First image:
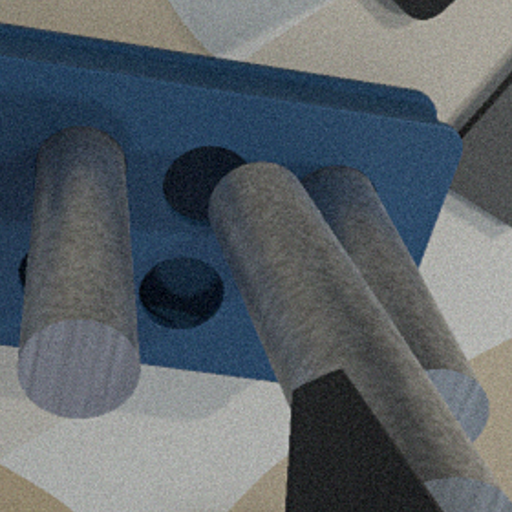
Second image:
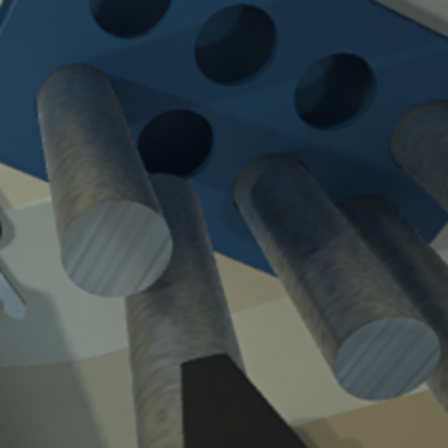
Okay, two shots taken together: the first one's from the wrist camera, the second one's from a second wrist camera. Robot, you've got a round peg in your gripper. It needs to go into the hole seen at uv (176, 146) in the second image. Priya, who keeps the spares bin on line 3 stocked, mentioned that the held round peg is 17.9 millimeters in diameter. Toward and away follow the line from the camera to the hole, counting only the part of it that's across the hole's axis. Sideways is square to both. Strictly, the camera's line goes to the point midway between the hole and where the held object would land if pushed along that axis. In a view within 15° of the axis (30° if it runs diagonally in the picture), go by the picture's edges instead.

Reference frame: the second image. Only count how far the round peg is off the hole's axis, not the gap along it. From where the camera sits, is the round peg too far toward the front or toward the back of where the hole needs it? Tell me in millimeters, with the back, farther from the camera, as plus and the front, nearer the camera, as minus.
+1.3 mm

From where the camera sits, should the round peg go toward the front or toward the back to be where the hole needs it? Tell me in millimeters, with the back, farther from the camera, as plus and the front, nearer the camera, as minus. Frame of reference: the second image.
-1.3 mm

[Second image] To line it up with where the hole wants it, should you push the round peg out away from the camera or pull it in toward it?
Pull in

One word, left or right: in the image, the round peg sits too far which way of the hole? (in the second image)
left

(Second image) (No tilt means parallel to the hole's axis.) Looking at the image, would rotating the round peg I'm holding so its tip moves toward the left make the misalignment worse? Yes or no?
No
